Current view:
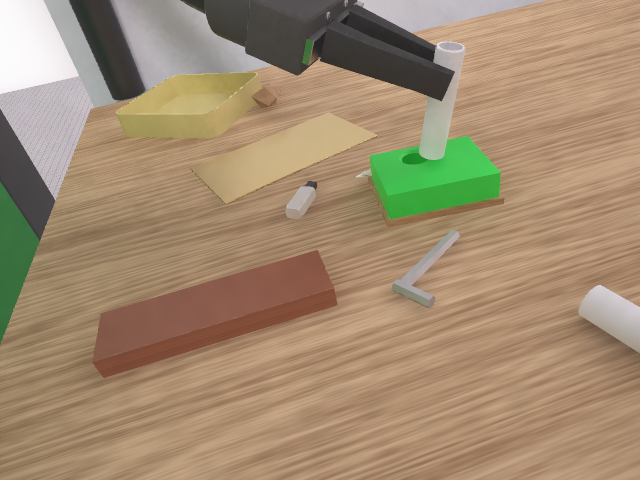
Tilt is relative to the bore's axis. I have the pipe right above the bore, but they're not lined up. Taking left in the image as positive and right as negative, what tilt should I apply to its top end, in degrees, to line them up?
10°
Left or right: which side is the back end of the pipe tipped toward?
Right
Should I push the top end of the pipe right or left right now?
Left
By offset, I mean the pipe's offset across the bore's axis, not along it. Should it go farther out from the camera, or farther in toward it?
Farther out from the camera, 4 mm.
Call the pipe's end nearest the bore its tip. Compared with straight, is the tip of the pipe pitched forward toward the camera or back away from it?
The tip is pitched back away from the camera.
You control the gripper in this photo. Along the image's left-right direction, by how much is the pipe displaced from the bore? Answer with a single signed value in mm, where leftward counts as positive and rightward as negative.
-14 mm
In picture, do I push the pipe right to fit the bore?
No
